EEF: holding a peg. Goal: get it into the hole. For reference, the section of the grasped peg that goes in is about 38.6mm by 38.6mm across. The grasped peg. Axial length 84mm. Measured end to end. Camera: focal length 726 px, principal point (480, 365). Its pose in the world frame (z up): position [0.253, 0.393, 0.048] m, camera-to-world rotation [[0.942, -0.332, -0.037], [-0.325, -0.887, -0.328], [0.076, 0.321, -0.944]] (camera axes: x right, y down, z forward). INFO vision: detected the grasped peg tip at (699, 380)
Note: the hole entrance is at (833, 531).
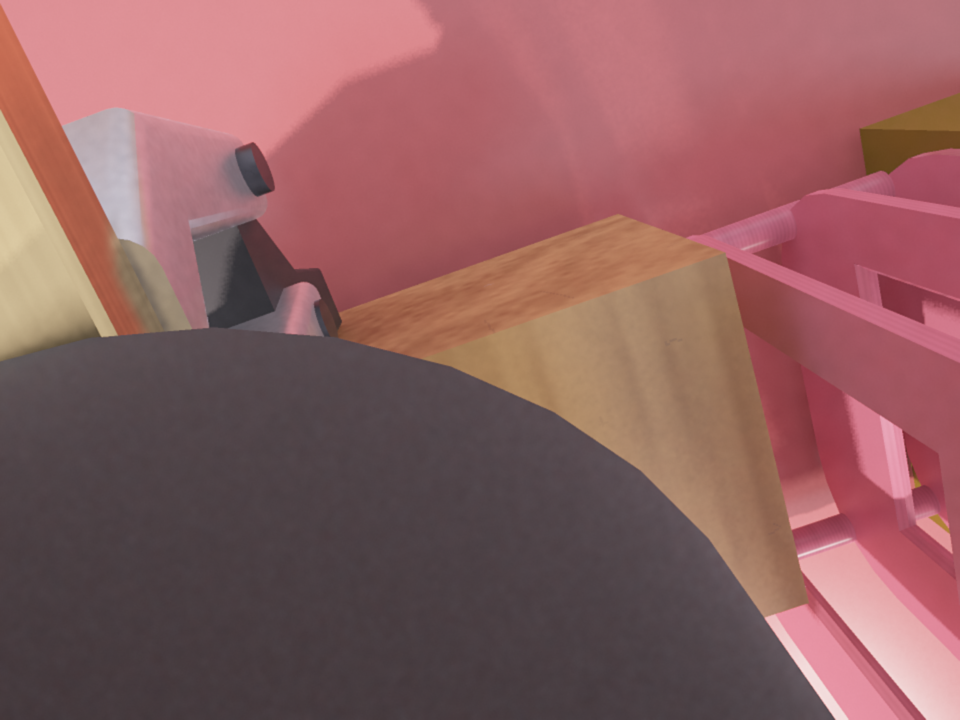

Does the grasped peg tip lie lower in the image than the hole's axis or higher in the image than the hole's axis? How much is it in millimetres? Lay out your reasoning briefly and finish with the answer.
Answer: Tip at (699, 380), hole at (833, 531)
Gap along the axis ≈ 5.8 mm
Pushed straight in, it lands at (745, 364)
Its miss has a component of 186.7 px up in the image
Scale that way ≈ 9.0 px/mm
Offset = 186.7 / 9.0 = 20.7 mm
Answer: Higher, 20.7 mm

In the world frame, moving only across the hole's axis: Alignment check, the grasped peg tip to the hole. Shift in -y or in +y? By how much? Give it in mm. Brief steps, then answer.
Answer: Move down in the image ≈ 20.7 mm, along [0.00, -0.84, 0.54]
Move away from the camera ≈ -5.0 mm, along [0.00, -0.54, -0.84]
y: 20.7 × -0.84 + -5.0 × -0.54 = -14.7 mm
Answer: -y, 14.7 mm

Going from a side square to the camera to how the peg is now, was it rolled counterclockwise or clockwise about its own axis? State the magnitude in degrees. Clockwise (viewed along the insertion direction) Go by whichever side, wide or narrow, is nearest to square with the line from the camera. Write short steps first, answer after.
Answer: Across its tip, its midline runs from (659, 228) to (734, 513)
Square to the camera, that would run from (644, 234) to (758, 533)
So it's rolled about 24° clockwise
Answer: Clockwise, 24°

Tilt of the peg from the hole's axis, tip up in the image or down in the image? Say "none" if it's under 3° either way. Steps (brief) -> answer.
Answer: Tip at (699, 380)
10 mm back along its center line: (621, 407)
If it were straight, that would be at (621, 407)
The difference has a component of 0.3 px up in the image
At about 8.2 px/mm, that's 0.3 / 8.2 = 0.0 mm
Its tail end leans asin(0.0 / 10) = 0° that way
Answer: none

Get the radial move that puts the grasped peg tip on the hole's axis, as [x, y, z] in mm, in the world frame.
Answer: [0.0, -14.8, 15.4]

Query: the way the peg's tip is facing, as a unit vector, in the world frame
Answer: [1.00, 0.00, 0.00]

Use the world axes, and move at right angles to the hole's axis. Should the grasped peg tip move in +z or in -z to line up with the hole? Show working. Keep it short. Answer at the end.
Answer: Move down in the image ≈ 20.7 mm, along [0.00, -0.84, 0.54]
Move away from the camera ≈ -5.0 mm, along [0.00, -0.54, -0.84]
z: 20.7 × 0.54 + -5.0 × -0.84 = 15.4 mm
Answer: +z

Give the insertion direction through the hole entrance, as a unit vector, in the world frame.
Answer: [1.00, 0.00, 0.00]

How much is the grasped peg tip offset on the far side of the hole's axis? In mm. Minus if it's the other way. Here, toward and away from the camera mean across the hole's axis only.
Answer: +5.0

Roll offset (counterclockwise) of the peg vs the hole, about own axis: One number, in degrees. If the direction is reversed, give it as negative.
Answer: +2
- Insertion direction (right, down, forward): [0.94, -0.33, -0.04]
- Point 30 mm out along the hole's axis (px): (570, 620)
